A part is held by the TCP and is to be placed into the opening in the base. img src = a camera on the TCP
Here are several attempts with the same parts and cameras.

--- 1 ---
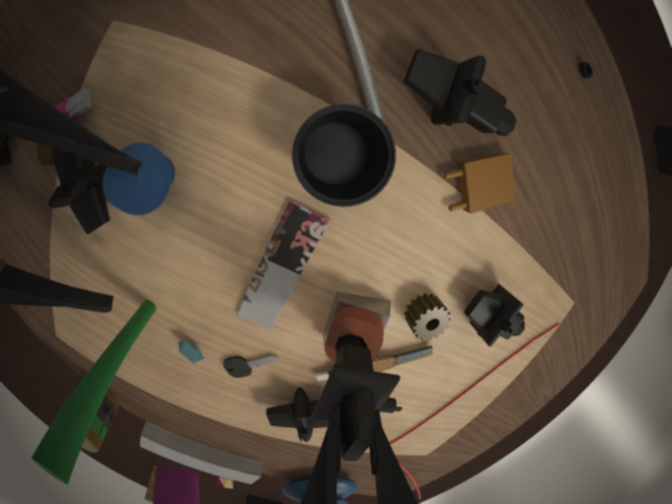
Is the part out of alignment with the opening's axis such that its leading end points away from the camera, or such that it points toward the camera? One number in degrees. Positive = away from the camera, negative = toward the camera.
-2
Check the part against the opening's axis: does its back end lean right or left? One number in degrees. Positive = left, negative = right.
-10

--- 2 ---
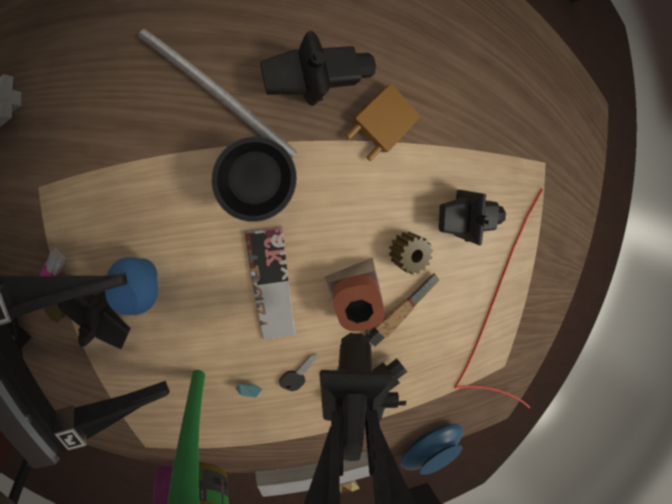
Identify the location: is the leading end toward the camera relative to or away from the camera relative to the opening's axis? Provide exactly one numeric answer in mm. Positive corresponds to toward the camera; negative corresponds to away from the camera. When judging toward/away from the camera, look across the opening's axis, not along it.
-0.4
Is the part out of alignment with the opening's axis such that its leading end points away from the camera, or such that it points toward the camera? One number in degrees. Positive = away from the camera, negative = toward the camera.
-5
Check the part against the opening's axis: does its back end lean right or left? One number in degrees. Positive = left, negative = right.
4

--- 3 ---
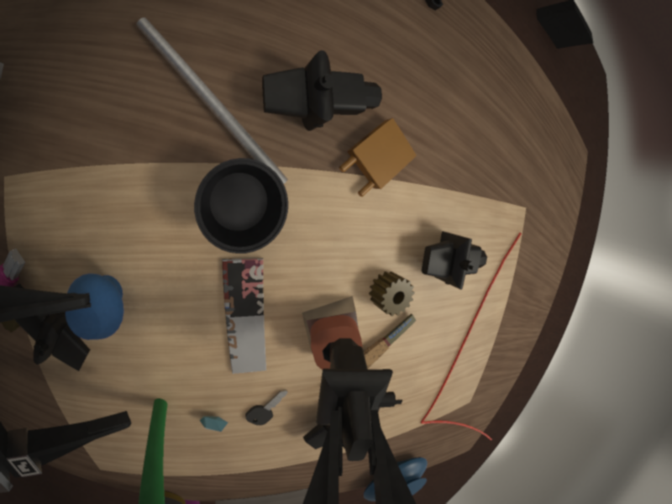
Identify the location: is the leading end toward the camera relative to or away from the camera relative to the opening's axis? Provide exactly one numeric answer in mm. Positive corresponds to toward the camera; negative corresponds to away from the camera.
10.3
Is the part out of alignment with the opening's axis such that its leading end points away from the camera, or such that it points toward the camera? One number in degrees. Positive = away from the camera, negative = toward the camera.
-3
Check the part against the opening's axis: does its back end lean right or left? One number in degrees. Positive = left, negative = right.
2

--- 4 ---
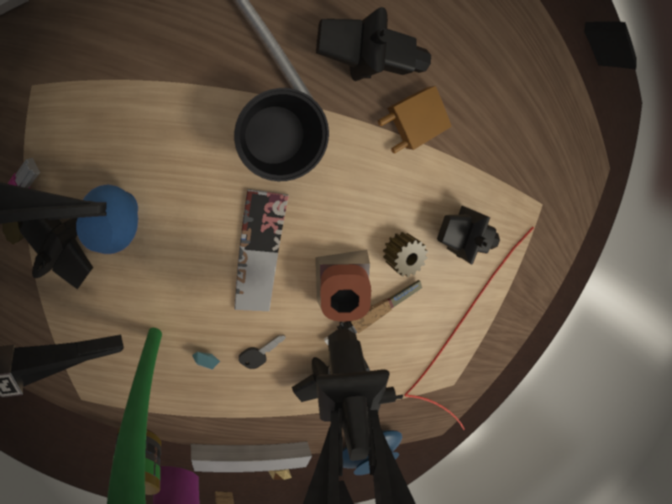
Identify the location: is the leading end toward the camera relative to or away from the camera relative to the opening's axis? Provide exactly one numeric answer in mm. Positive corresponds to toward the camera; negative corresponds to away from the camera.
-5.2
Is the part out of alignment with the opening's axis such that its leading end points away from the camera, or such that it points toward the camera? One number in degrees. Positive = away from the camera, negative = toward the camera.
-7
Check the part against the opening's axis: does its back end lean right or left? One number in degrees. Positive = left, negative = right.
-3

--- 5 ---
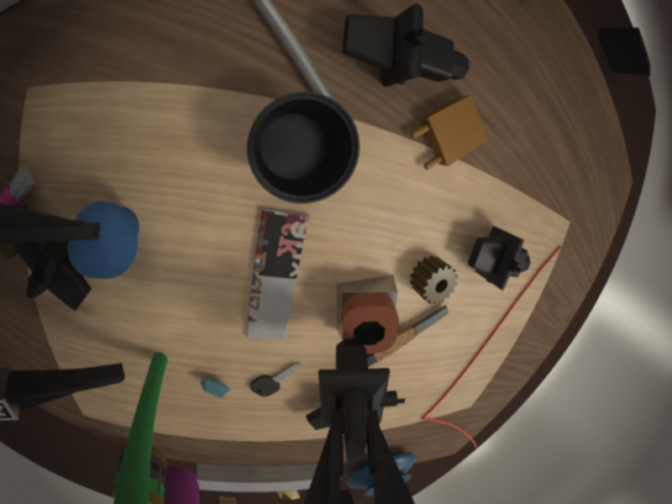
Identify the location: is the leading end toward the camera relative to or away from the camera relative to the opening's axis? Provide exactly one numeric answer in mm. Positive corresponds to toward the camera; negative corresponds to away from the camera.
-7.3
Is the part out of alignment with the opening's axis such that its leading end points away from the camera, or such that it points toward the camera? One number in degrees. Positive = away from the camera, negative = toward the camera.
2
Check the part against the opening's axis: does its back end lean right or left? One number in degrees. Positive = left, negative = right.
-1
